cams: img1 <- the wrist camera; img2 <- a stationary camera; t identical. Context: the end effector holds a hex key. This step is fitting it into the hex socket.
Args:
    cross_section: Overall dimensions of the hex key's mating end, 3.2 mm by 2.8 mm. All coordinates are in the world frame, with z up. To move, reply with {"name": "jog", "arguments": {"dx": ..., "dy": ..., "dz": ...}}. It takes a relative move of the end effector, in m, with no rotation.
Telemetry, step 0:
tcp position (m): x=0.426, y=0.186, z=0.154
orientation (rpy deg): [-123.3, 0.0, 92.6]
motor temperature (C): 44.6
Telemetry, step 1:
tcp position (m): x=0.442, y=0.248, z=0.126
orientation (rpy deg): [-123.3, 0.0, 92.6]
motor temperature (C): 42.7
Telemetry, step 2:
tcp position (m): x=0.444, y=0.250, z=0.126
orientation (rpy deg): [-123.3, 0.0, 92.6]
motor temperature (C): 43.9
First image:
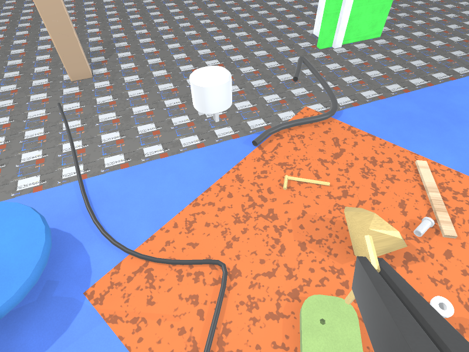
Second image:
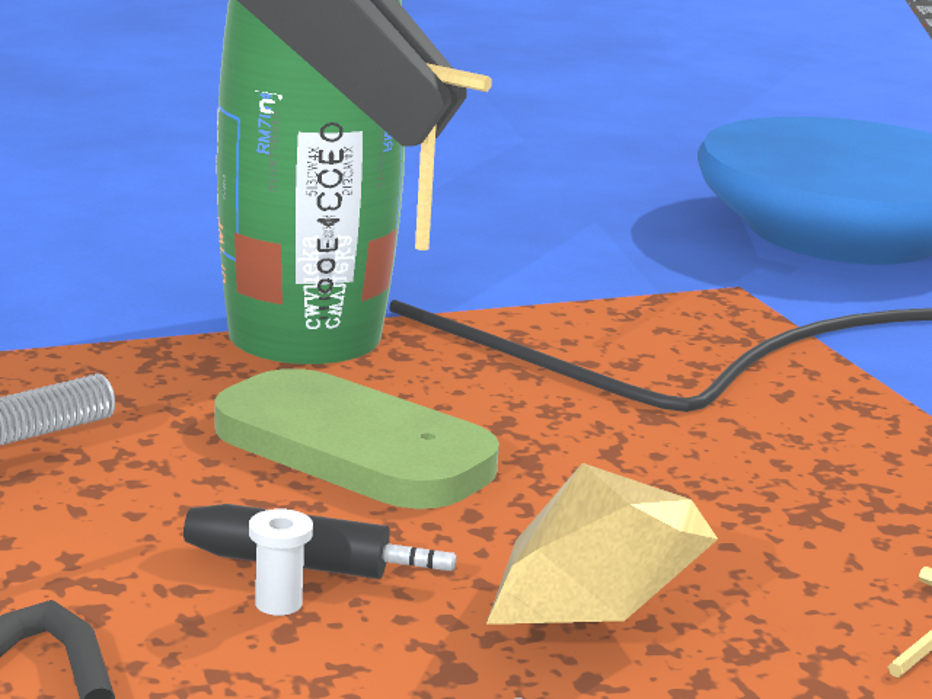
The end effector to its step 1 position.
{"name": "jog", "arguments": {"dx": -0.002, "dy": -0.002, "dz": 0.000}}

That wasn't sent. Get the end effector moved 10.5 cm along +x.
{"name": "jog", "arguments": {"dx": 0.105, "dy": 0.000, "dz": 0.000}}
